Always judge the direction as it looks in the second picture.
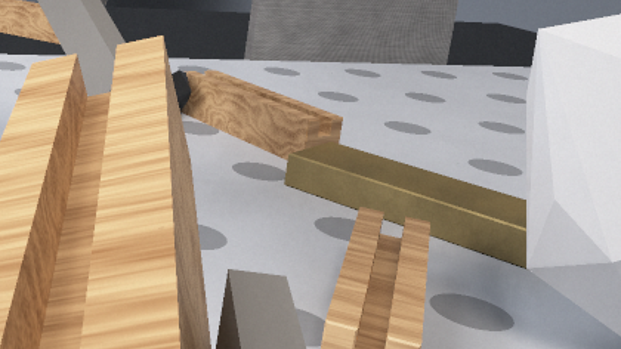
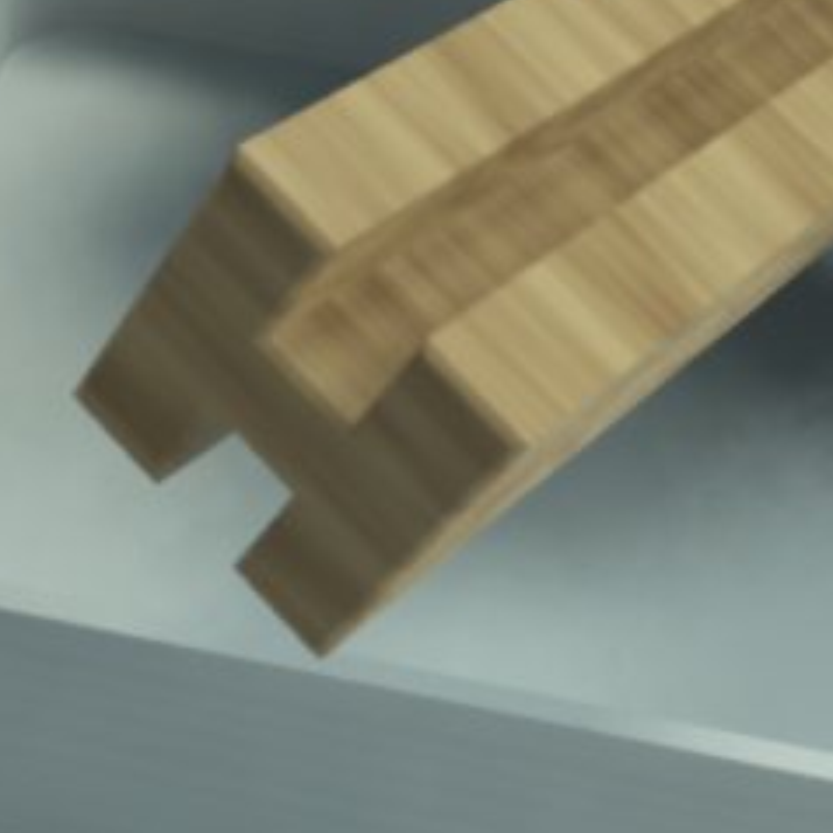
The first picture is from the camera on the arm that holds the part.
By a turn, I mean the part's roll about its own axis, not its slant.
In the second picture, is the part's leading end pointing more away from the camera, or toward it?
toward
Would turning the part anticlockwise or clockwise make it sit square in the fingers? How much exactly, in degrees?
anticlockwise, 18.8°
